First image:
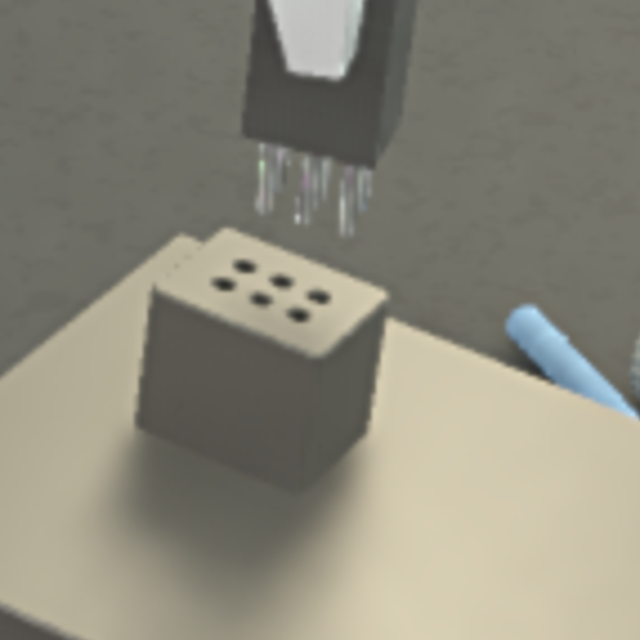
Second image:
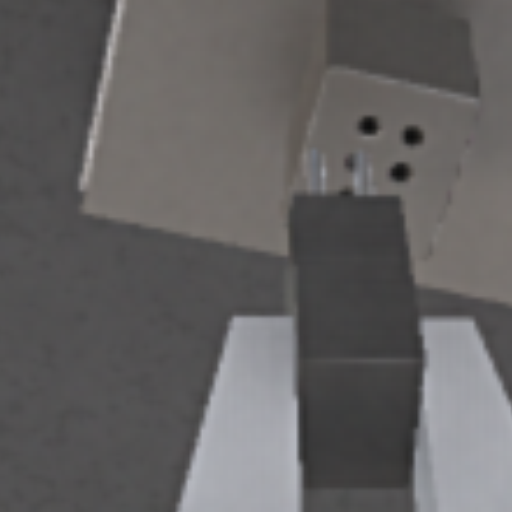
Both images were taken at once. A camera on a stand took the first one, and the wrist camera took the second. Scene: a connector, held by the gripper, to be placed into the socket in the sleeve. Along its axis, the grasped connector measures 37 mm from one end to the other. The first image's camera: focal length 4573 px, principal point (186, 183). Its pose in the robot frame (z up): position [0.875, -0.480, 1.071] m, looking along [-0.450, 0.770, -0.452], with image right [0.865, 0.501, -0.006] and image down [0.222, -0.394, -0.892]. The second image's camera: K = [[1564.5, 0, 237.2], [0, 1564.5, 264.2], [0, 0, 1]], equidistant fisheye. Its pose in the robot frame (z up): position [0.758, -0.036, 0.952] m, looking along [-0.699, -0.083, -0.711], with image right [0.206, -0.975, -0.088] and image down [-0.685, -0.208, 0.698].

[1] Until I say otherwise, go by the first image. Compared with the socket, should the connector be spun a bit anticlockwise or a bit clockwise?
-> clockwise

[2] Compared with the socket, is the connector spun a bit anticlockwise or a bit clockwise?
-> anticlockwise

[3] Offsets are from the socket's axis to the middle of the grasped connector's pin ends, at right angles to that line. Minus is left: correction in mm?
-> -3 mm

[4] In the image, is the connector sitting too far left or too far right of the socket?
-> Right

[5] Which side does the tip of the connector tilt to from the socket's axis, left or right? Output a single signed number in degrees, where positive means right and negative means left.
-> 1

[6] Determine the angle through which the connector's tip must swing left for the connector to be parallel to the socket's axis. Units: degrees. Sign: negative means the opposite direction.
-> 1

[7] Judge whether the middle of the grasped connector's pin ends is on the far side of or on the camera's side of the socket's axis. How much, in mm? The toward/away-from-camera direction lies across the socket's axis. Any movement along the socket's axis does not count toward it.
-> far side, 5 mm

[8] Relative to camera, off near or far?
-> Far

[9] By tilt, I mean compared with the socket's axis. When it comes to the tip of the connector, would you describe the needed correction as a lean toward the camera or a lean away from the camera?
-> Toward

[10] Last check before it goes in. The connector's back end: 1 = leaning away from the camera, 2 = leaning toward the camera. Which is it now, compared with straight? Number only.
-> 2

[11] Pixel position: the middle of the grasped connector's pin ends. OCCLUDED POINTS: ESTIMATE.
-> (310, 209)

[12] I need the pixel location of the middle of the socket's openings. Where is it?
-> (271, 290)

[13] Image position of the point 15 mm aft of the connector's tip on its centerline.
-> (324, 103)

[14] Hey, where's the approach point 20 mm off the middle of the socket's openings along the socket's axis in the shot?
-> (292, 145)

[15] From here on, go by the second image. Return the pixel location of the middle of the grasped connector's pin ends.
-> (335, 196)

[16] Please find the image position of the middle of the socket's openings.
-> (379, 169)

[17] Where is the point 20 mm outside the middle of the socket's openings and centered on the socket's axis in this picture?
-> (382, 273)

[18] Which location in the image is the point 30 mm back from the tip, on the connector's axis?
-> (352, 376)

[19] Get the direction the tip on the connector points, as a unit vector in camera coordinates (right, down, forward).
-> [-0.01, -0.60, 0.80]

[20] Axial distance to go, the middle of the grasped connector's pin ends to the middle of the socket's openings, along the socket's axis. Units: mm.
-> 9 mm

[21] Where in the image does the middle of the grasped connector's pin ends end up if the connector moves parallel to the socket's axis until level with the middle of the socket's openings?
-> (335, 151)

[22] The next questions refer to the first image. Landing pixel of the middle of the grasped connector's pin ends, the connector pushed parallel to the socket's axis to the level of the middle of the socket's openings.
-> (301, 274)

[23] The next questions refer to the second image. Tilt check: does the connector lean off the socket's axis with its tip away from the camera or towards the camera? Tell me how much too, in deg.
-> 0°

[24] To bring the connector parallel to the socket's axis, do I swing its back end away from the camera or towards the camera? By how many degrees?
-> 0°

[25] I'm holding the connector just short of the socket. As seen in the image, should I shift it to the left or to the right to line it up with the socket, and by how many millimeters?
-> To the right, 5 mm
